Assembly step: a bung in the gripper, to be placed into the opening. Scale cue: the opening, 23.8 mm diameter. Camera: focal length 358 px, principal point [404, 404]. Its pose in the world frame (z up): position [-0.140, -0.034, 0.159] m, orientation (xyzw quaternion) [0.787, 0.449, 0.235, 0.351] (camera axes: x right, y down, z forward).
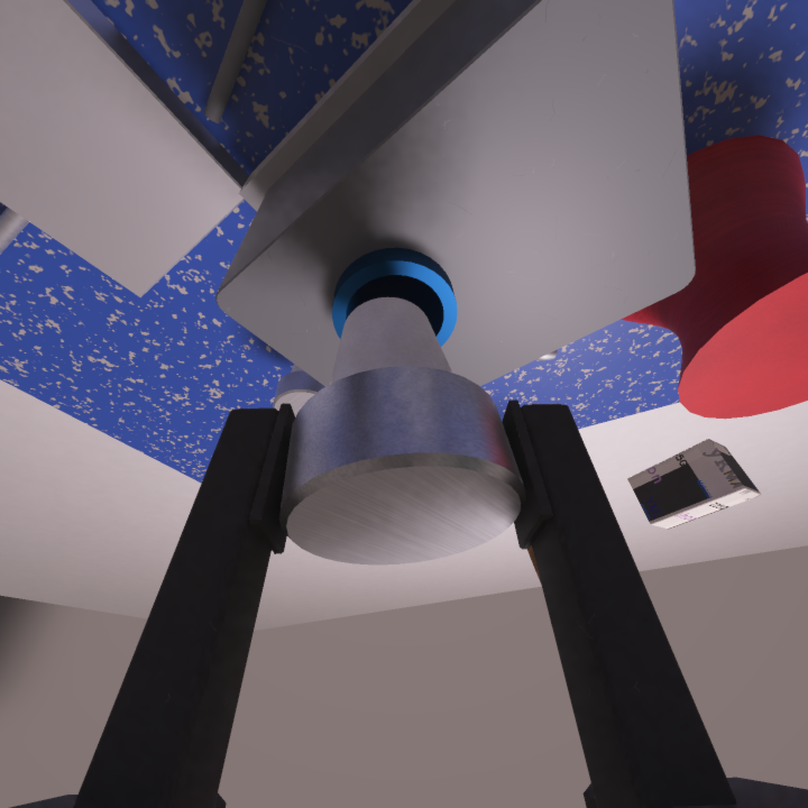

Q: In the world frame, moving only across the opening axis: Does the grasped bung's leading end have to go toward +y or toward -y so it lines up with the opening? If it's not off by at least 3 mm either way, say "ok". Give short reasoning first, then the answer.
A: Move to the right ≈ 2.0 mm, along [0.47, 0.88, 0.00]
Move away from the viewer ≈ 5.1 mm, along [0.88, -0.47, 0.00]
y: 2.0 × 0.88 + 5.1 × -0.47 = -0.6 mm
Final answer: ok
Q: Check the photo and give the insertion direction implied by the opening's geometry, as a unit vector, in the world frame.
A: [0.00, 0.00, -1.00]
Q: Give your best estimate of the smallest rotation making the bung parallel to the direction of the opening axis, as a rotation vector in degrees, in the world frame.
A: [2, 0, 0]
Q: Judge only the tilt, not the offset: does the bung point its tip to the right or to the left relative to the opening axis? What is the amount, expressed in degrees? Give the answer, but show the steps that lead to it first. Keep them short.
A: Tip at [387, 335]
30 mm back along its center line: [399, 456]
If it were straight, that would be at [391, 458]
The difference has a component of 7.4 px to the right
At about 6.41 px/mm, that's 7.4 / 6.41 = 1.2 mm
Its rear end leans asin(1.2 / 30) = 2° that way, so its tip points to the left
Final answer: 2° left
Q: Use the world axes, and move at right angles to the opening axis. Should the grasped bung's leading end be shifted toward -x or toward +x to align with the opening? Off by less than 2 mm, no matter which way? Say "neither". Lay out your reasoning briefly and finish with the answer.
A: Move to the right ≈ 2.0 mm, along [0.47, 0.88, 0.00]
Move away from the viewer ≈ 5.1 mm, along [0.88, -0.47, 0.00]
x: 2.0 × 0.47 + 5.1 × 0.88 = 5.4 mm
Final answer: +x
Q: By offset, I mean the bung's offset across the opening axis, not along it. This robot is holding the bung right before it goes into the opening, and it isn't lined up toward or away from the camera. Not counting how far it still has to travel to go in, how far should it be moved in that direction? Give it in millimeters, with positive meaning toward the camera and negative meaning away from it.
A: -5.1 mm
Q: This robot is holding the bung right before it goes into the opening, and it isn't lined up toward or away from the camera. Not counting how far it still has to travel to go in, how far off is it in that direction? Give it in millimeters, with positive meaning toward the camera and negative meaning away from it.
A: +5.1 mm
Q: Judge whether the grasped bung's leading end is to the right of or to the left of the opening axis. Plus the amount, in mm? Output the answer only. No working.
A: 2.0 mm left
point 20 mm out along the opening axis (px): [399, 378]
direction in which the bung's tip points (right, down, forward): [-0.09, -0.75, 0.65]
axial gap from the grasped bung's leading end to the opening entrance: 12.3 mm
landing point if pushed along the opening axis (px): [385, 302]
